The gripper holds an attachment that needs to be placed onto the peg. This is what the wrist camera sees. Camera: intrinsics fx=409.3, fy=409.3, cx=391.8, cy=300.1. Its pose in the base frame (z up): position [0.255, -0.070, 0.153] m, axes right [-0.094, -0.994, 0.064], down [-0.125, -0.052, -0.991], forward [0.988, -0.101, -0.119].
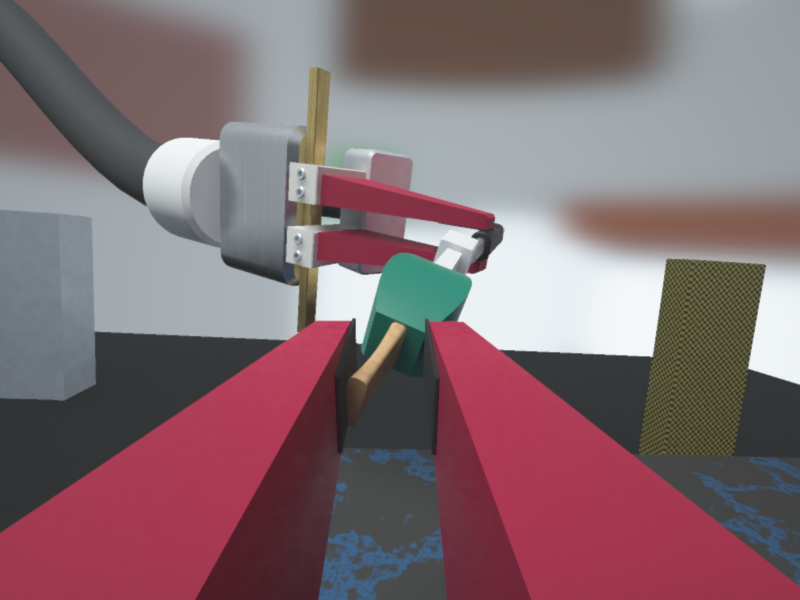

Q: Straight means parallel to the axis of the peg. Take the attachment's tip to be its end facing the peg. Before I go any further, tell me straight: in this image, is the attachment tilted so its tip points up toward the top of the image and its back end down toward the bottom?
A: Yes
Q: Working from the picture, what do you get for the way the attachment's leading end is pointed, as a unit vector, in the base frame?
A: [0.85, -0.42, 0.33]
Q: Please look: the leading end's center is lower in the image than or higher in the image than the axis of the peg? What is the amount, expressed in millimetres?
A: Higher, 3.3 mm
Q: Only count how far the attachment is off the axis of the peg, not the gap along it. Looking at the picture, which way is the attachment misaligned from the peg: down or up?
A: Up
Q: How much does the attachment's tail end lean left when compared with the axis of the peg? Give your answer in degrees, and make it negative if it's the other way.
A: 1
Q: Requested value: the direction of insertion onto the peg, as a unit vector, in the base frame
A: [0.90, -0.41, 0.15]
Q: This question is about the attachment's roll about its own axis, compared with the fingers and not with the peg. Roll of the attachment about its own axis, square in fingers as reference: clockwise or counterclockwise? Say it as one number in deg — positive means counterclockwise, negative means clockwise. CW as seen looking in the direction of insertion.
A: -15
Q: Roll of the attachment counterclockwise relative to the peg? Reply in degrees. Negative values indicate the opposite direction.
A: -12
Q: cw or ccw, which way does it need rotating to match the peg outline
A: ccw
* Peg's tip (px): (470, 254)
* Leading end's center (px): (457, 253)
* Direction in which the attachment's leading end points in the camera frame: [0.35, -0.41, 0.84]
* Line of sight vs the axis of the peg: 12°
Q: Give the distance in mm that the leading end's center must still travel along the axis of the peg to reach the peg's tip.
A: Hard to tell when looking along the axis: about 19 to 34 mm. A look from the side would help.
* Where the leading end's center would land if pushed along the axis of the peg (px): (471, 244)
